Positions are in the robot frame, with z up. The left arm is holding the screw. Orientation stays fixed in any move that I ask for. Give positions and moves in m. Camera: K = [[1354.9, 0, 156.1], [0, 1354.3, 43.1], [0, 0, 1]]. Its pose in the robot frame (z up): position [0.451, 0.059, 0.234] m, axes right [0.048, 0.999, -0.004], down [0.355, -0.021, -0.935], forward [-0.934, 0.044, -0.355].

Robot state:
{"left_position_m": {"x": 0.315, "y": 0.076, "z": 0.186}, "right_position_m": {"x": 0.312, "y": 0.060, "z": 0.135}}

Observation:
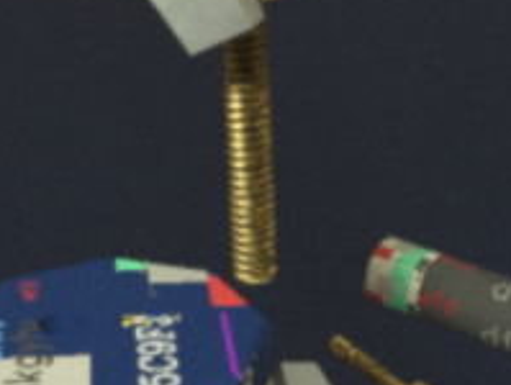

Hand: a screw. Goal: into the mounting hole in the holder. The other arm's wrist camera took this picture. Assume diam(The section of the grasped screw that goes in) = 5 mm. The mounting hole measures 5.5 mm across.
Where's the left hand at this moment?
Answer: {"x": 0.315, "y": 0.076, "z": 0.186}
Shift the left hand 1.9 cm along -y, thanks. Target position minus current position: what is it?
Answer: {"x": 0.000, "y": -0.019, "z": 0.000}
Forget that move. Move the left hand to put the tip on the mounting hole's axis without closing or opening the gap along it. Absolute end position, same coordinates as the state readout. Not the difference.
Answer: {"x": 0.313, "y": 0.054, "z": 0.186}
